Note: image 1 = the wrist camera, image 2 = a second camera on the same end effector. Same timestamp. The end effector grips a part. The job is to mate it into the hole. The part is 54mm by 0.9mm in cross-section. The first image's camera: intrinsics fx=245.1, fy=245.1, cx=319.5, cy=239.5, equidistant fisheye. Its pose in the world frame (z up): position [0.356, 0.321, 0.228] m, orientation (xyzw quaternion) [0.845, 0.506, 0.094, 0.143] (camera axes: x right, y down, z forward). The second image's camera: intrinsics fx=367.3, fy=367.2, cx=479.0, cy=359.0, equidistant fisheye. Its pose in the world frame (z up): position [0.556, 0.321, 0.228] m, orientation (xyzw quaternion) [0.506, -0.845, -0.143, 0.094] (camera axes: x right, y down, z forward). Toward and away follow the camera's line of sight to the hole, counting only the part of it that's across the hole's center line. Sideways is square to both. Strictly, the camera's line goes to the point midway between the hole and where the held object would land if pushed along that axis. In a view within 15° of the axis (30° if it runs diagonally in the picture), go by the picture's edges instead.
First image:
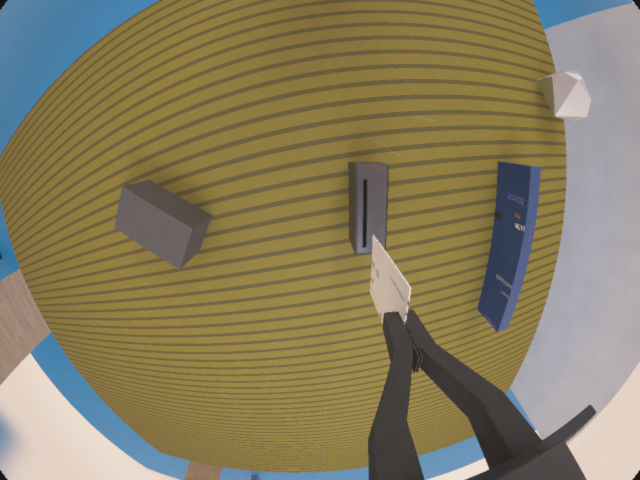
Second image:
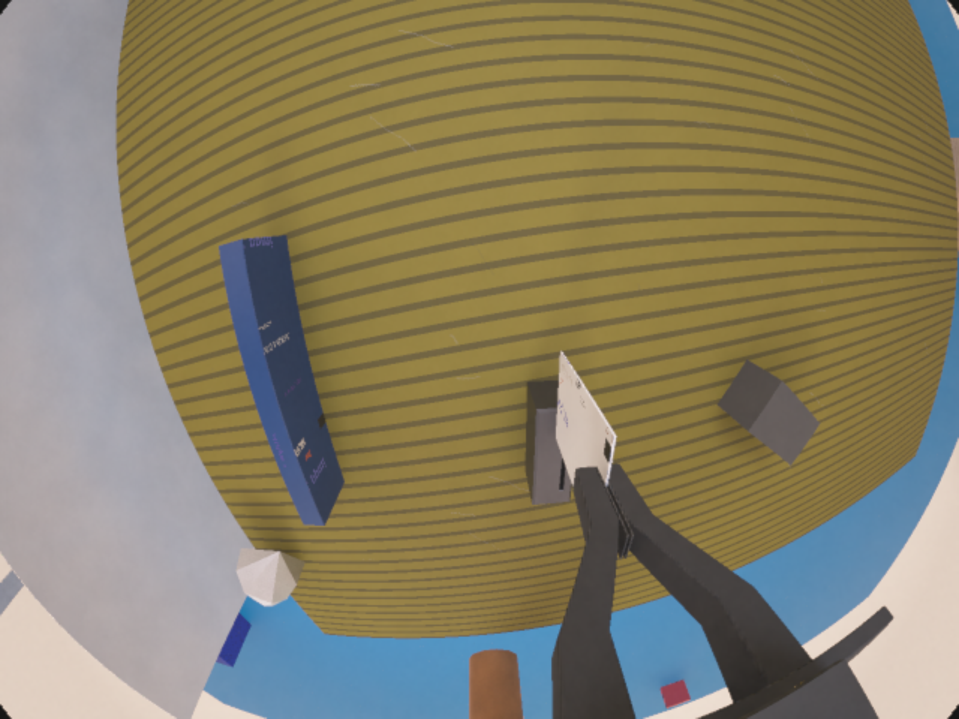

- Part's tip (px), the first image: [372, 264]
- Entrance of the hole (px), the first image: [365, 214]
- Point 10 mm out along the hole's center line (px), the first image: [367, 218]
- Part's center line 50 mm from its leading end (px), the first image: [387, 296]
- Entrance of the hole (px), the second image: [564, 456]
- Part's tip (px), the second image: [558, 396]
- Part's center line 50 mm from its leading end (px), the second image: [581, 444]
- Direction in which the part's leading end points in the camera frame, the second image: [-0.01, -0.35, 0.94]
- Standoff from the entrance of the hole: 1.6 mm
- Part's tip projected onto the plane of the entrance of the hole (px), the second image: [558, 395]
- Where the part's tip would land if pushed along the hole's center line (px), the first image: [371, 264]

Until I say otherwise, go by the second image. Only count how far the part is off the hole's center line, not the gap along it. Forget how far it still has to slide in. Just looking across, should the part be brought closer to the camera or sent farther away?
farther away

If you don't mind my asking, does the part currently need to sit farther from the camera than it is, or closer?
farther

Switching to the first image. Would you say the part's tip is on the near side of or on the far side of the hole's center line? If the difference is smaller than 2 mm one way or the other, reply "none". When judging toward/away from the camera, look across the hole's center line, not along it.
Far side

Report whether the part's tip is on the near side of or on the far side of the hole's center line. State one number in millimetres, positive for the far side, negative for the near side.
40.8
